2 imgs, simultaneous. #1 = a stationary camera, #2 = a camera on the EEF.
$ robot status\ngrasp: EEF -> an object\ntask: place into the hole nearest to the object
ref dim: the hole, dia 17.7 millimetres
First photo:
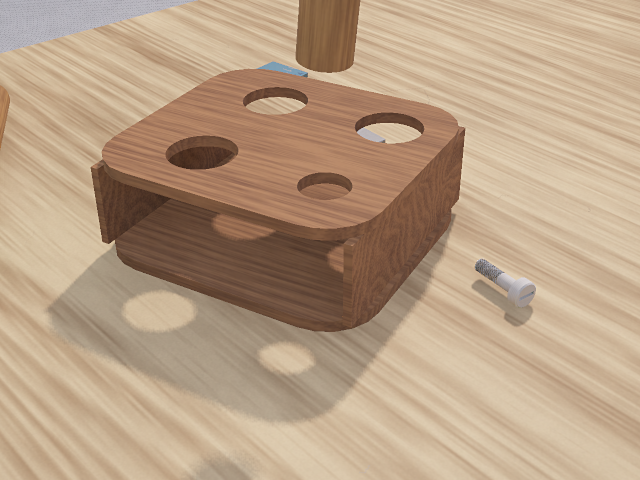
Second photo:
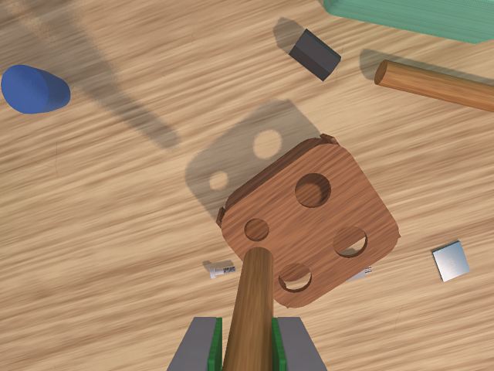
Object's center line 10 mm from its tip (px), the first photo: (327, 27)
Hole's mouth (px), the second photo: (256, 230)
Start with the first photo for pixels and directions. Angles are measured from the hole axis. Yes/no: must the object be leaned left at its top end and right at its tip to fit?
yes
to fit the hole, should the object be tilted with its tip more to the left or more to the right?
right
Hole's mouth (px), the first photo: (324, 185)
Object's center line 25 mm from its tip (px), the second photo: (256, 288)
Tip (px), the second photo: (258, 260)
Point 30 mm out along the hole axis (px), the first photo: (324, 99)
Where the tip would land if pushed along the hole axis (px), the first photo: (324, 185)
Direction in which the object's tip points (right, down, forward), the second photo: [0.10, -0.30, 0.95]
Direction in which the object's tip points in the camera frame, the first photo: [-0.08, 0.80, 0.59]
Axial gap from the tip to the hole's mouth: 43 mm
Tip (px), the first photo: (324, 59)
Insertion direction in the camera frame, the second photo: [0.00, -0.25, 0.97]
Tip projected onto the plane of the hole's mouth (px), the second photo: (256, 230)
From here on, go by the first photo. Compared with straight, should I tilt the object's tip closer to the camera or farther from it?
Closer to the camera.
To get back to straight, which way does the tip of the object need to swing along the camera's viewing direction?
Toward the camera
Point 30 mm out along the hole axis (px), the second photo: (258, 249)
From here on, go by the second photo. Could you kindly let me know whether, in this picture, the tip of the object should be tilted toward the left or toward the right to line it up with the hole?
The tip should be tilted toward the left.
